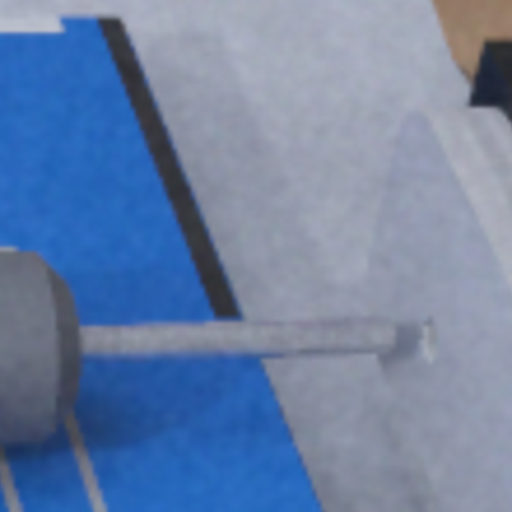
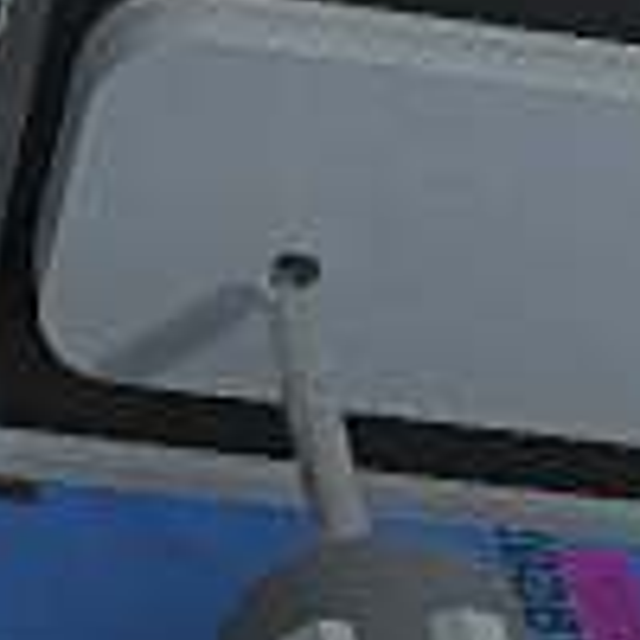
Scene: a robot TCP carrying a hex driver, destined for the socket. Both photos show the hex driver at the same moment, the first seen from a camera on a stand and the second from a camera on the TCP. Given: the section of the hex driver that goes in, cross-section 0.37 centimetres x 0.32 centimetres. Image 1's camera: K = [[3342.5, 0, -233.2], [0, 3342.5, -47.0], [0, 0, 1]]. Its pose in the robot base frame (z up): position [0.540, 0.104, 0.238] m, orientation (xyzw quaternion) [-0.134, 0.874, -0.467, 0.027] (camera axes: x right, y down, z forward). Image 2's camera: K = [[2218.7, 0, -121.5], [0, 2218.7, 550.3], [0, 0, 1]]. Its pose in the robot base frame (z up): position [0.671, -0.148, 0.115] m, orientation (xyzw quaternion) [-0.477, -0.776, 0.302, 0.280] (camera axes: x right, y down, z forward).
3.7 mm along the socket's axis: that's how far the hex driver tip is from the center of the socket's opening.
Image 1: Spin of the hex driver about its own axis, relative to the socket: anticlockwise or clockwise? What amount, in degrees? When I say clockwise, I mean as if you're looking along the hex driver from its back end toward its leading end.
Unclear from this view: probably between 10 degrees clockwise and 21 degrees anticlockwise. A closer look or another angle would help.
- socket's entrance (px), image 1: (429, 339)
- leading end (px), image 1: (391, 334)
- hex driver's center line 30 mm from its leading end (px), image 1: (98, 344)
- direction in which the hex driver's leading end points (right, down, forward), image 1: [0.99, -0.01, 0.16]
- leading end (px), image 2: (287, 303)
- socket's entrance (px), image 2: (292, 276)
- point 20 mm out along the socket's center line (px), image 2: (332, 443)
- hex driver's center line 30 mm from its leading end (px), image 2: (351, 577)
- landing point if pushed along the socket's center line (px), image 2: (280, 274)
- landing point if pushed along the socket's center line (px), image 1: (427, 333)
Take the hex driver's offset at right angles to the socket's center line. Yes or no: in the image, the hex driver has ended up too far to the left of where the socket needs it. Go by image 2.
Yes
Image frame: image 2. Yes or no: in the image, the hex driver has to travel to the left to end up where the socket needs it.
No
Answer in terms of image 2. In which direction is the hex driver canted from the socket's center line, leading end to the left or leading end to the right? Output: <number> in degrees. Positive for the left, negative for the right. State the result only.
0
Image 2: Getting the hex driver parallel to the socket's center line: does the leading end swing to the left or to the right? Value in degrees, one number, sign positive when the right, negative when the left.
0
